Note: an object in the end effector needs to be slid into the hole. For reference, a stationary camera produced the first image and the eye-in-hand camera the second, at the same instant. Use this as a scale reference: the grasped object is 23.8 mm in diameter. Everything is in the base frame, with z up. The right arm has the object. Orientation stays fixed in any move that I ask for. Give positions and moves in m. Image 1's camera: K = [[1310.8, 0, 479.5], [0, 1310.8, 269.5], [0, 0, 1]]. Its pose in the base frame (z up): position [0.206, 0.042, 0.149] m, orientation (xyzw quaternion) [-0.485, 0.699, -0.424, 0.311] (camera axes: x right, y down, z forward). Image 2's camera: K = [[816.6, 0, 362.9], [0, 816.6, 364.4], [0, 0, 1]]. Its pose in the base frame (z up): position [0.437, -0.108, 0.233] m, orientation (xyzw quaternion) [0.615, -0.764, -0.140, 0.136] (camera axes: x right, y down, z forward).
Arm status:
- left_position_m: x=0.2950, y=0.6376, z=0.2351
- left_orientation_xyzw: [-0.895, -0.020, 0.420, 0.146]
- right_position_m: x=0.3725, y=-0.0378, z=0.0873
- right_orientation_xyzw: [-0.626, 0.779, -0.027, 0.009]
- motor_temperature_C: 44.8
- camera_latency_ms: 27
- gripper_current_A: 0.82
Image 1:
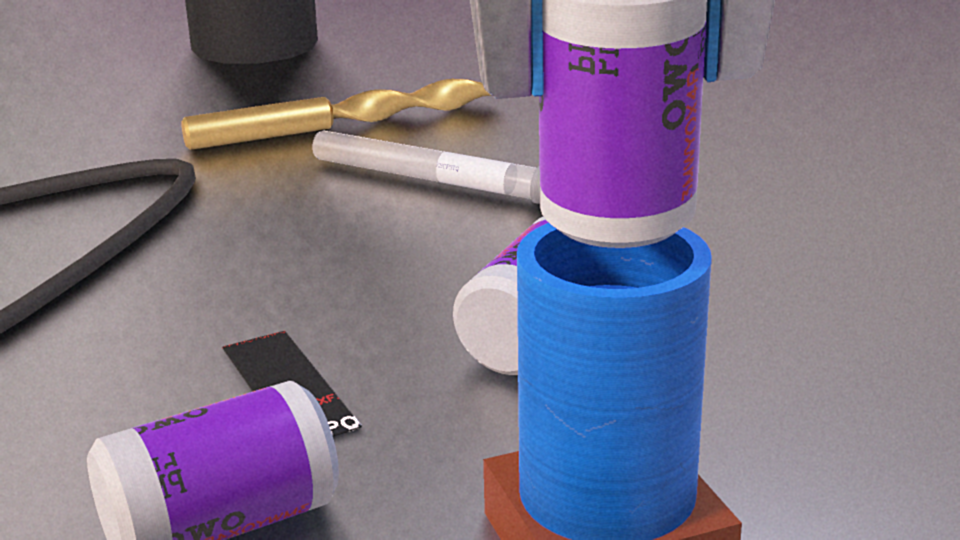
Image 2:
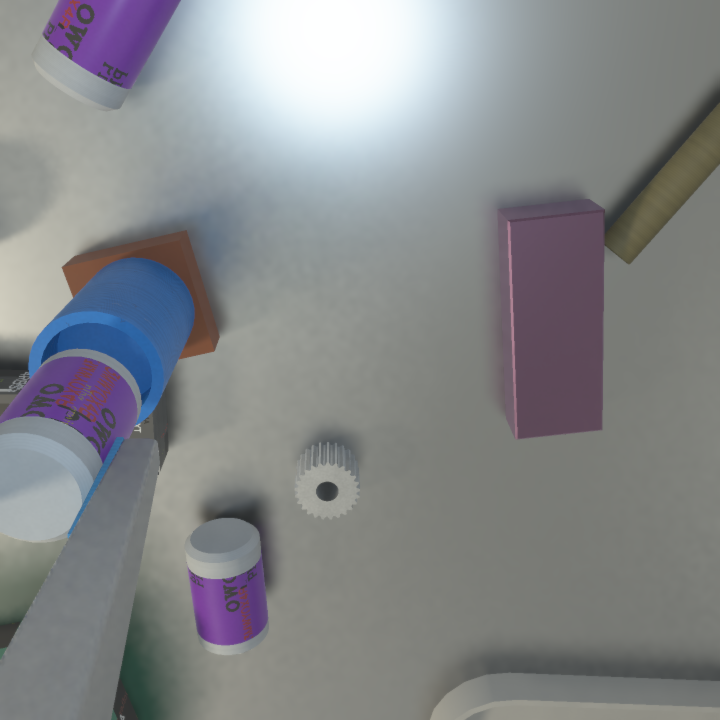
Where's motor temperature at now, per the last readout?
44.8 C

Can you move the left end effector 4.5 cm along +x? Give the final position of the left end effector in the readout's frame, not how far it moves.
x=0.3400, y=0.6376, z=0.2351

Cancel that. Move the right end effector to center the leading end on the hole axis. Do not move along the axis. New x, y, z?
x=0.3742, y=-0.0381, z=0.0873
